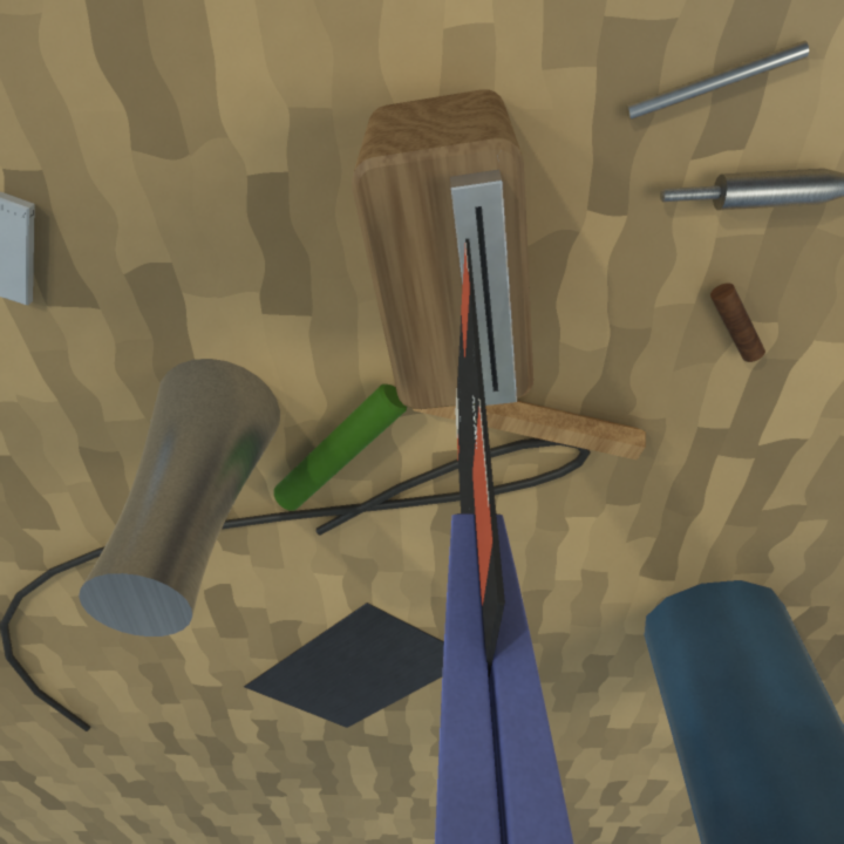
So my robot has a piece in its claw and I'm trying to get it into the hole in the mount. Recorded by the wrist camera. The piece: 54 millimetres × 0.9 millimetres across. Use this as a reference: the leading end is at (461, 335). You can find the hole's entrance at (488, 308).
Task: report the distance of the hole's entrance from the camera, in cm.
16.7 cm
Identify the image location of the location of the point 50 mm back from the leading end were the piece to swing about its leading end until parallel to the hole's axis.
(470, 476)
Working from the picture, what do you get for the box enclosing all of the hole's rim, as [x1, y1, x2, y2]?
[475, 209, 498, 389]
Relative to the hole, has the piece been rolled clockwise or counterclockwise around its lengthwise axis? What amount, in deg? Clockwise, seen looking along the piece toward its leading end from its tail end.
clockwise, 8.7°
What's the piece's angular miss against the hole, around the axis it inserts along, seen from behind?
8.7 degrees clockwise
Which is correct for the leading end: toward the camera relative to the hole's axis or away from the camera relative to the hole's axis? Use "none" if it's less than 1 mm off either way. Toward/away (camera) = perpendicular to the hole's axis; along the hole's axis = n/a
none
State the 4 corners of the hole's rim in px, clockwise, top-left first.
(475, 210), (482, 209), (498, 389), (492, 389)
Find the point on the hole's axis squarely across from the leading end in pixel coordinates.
(490, 331)
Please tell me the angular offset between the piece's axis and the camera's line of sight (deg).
39.1°
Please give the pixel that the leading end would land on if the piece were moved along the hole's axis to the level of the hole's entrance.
(460, 313)
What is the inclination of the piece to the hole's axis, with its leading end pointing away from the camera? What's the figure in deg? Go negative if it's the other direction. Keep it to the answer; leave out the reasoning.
-7.1
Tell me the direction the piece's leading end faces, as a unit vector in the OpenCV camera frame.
[0.00, -0.73, 0.68]
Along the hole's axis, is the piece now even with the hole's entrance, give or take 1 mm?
no
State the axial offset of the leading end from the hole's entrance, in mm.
10.9 mm
